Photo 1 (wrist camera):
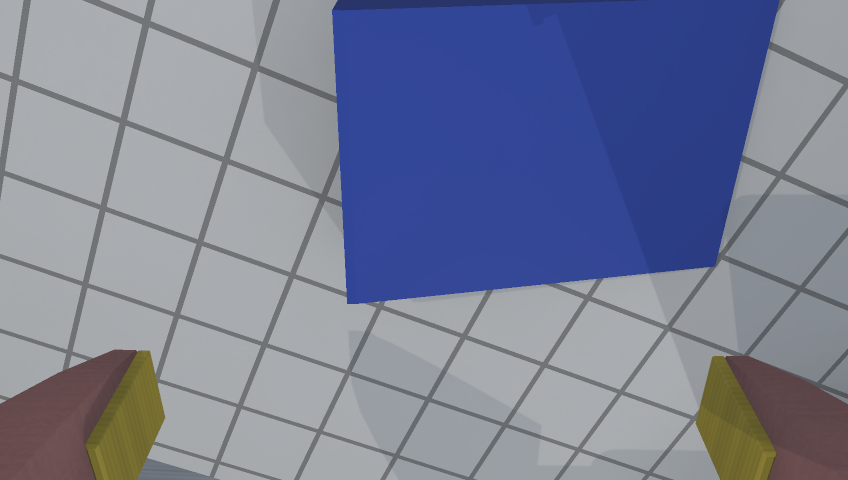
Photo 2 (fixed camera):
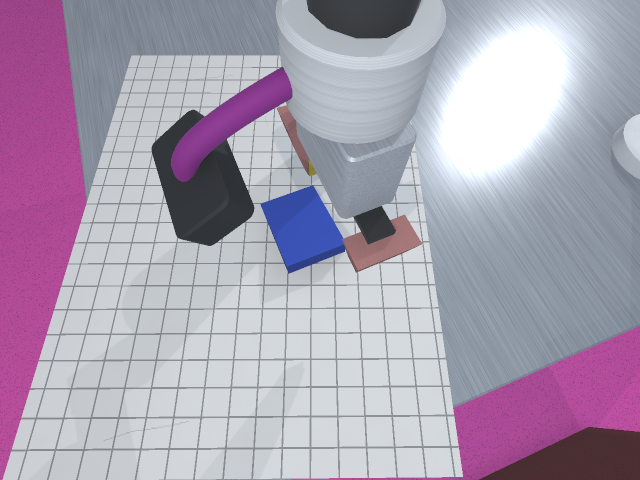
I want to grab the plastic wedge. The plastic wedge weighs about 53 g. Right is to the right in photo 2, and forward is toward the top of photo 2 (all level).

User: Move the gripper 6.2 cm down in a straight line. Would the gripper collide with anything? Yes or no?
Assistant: Yes
